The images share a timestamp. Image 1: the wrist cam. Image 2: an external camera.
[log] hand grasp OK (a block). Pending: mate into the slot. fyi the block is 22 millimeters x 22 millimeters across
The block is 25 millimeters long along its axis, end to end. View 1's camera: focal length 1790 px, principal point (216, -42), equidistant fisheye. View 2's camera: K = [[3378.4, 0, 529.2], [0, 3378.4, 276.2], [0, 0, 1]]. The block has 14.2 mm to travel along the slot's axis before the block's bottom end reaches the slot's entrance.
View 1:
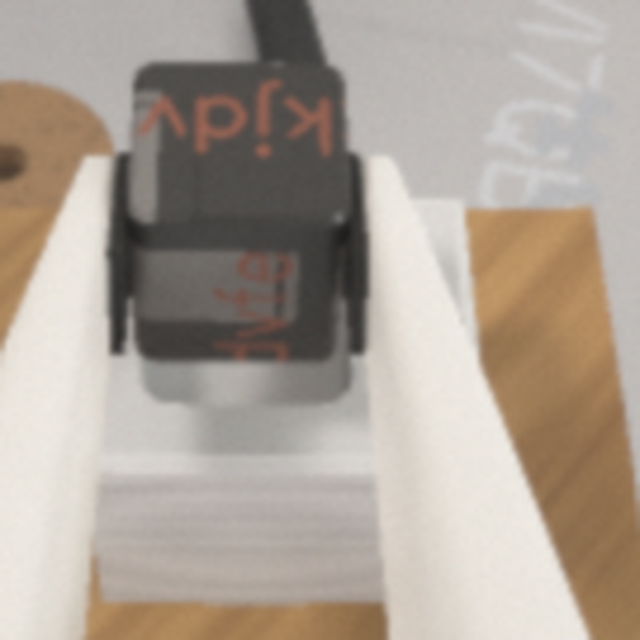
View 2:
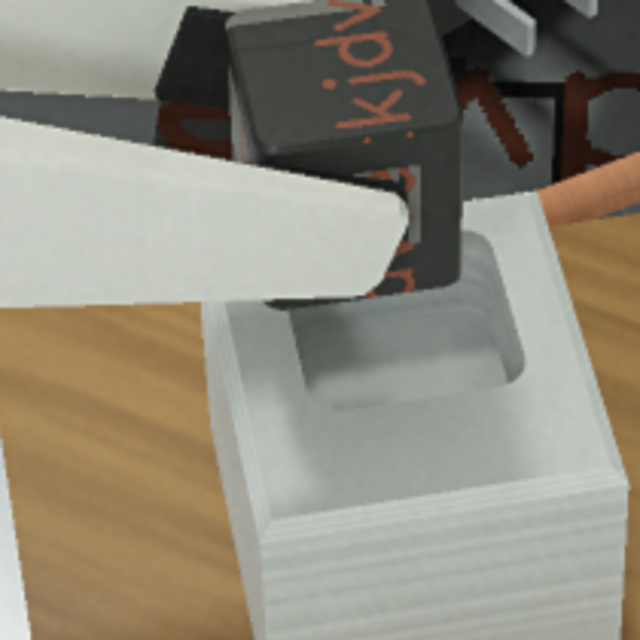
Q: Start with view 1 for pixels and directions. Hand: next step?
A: Shift the block 1 mm right and 6 mm farther from the camera. Then slide it straight in.

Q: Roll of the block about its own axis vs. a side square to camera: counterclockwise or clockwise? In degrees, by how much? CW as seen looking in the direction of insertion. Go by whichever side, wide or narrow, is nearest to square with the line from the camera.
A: counterclockwise, 1°

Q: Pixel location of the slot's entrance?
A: (246, 317)

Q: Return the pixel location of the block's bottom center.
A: (236, 284)

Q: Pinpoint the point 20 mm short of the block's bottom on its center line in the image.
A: (238, 166)

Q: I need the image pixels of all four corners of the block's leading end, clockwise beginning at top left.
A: (145, 211), (327, 213), (332, 362), (138, 360)

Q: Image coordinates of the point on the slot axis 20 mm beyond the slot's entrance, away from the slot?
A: (247, 212)

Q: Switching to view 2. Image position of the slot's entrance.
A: (401, 317)

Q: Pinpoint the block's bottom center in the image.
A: (346, 229)

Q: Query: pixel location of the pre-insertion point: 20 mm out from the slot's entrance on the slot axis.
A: (399, 192)

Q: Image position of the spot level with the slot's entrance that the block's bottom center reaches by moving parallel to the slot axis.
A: (349, 317)

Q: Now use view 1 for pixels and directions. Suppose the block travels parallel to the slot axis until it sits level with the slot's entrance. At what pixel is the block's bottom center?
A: (236, 357)
